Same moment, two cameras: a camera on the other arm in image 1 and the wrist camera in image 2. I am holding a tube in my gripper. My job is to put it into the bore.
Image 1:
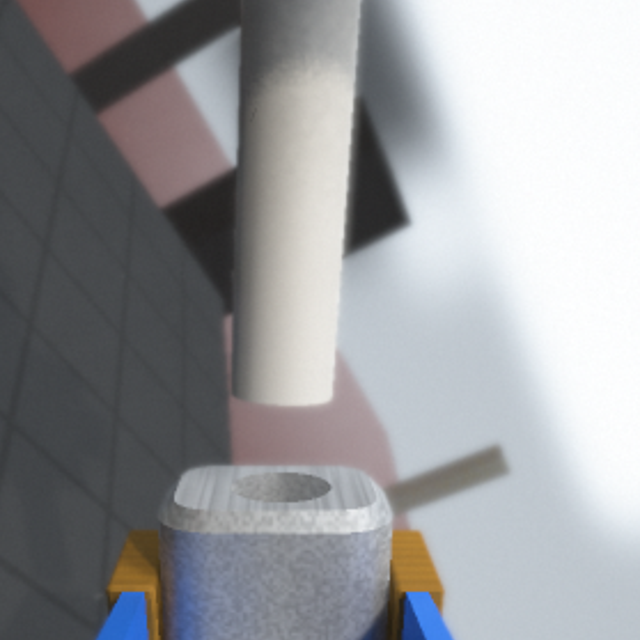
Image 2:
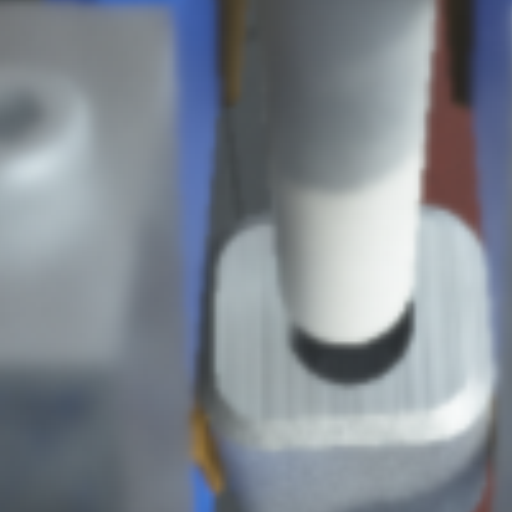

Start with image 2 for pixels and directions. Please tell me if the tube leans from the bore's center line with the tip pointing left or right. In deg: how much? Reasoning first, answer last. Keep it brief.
Tip at [344, 274]
30 mm back along its center line: [344, 119]
If it were straight, that would be at [324, 120]
The difference has a component of 20.3 px right
At about 14.33 px/mm, that's 20.3 / 14.33 = 1.4 mm
Its tail end leans asin(1.4 / 30) = 3° that way, so its tip points left
So: 3° left
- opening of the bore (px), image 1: [281, 486]
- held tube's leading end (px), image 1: [281, 395]
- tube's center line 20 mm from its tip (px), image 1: [290, 198]
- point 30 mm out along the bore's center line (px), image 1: [281, 203]
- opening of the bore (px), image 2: [350, 317]
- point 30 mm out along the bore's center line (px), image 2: [332, 180]
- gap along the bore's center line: 10.5 mm
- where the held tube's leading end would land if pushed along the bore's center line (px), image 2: [349, 317]
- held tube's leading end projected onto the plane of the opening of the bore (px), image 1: [280, 486]
